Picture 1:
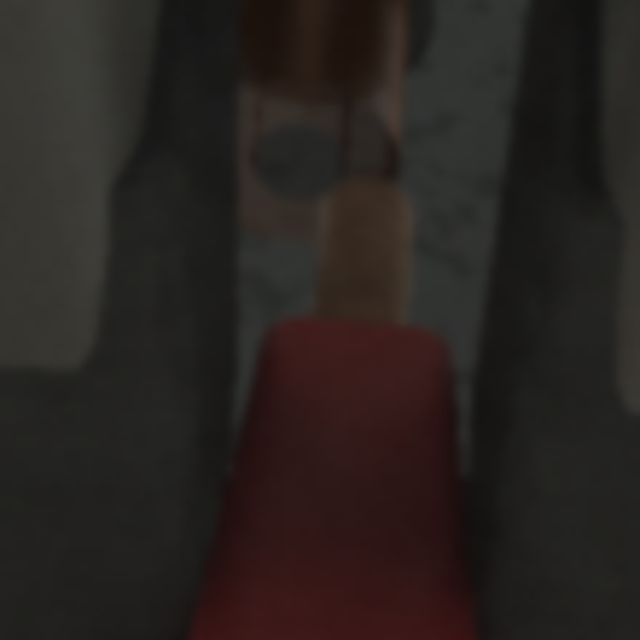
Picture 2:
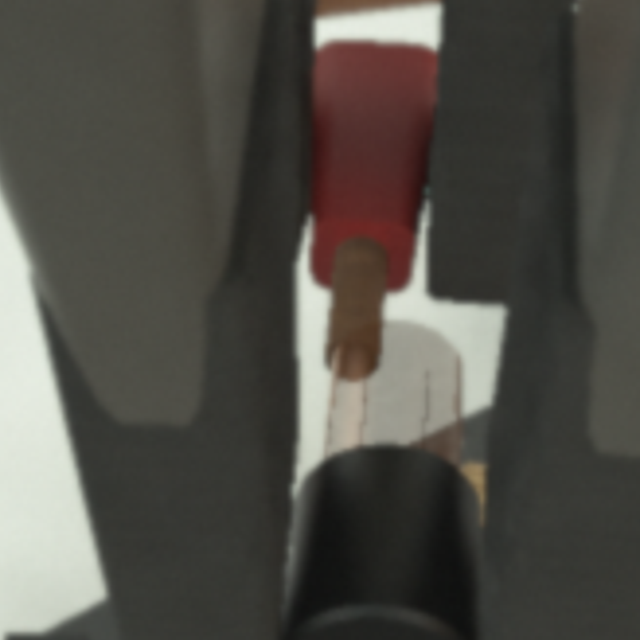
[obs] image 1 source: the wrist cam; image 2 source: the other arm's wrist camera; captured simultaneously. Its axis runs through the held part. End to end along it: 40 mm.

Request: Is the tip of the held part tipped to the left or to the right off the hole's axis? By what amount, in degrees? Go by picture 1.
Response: 0.0 deg
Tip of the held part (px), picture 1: [367, 211]
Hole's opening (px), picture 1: [298, 162]
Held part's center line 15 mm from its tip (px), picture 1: [351, 416]
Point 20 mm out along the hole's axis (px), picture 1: [267, 436]
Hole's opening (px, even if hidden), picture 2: [397, 370]
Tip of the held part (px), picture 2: [351, 361]
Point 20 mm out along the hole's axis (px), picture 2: [407, 213]
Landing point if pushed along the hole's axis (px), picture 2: [350, 378]
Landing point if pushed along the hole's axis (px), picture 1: [369, 187]
